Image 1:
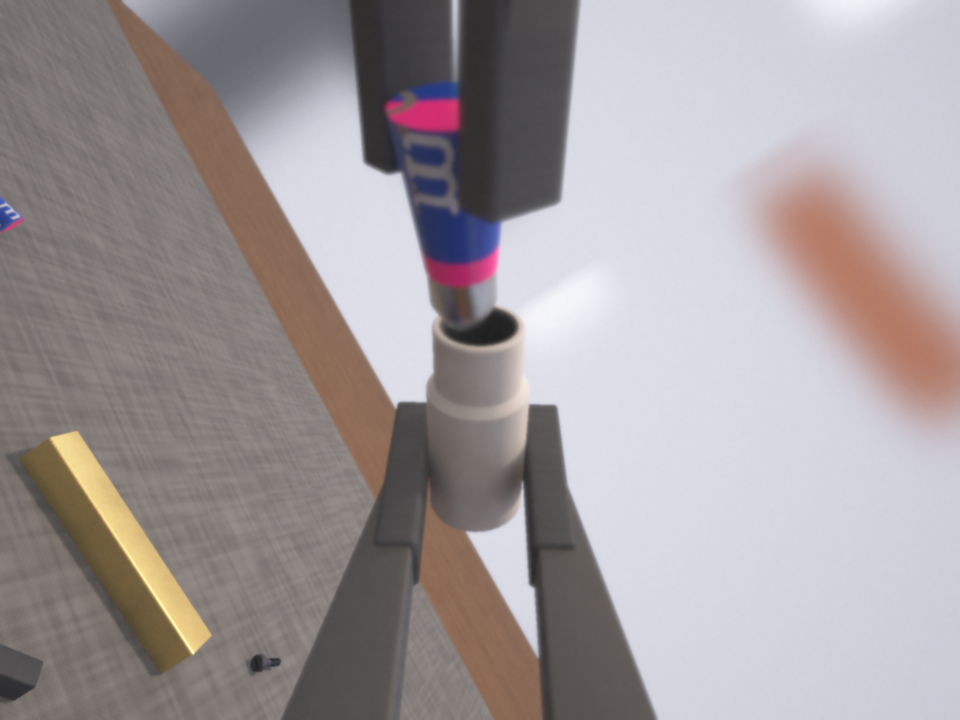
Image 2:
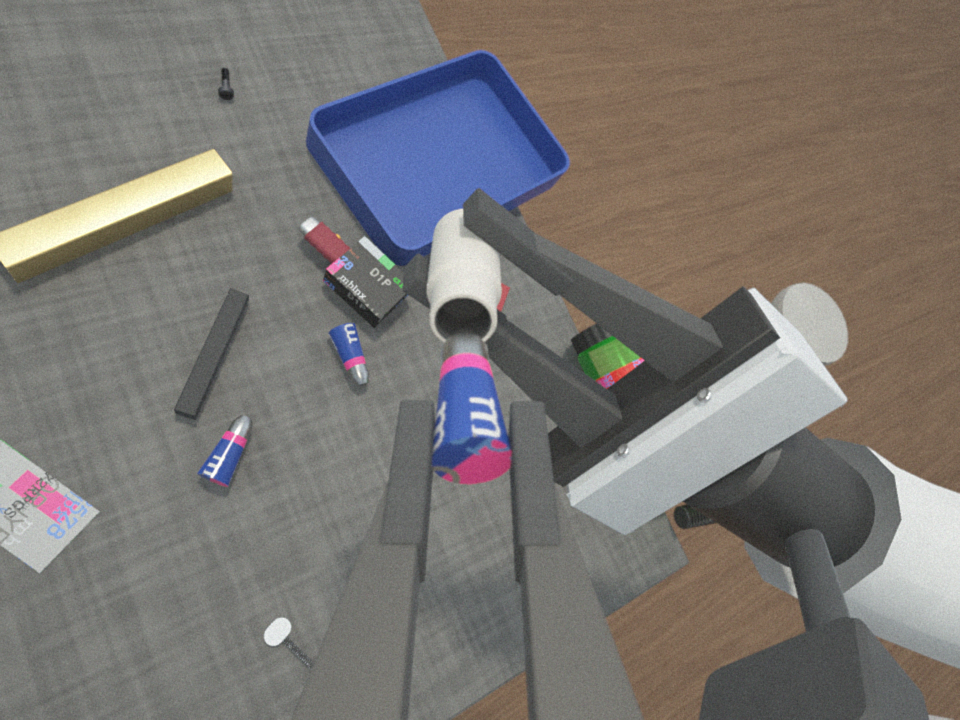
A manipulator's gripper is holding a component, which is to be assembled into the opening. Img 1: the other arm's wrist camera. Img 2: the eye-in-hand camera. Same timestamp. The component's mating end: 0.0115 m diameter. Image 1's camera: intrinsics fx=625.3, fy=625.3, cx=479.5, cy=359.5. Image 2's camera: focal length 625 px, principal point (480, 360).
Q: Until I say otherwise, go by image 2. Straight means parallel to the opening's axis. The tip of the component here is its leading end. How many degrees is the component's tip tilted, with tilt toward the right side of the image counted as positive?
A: -4°
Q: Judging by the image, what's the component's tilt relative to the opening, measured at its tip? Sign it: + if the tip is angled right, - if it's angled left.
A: -4°
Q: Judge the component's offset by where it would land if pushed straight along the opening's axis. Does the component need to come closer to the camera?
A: Yes.
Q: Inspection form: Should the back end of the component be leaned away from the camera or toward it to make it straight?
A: The back end should be leaned 8° toward the camera.
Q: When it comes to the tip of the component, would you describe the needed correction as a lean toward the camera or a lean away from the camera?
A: Away
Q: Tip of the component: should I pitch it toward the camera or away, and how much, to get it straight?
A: Away, 8°
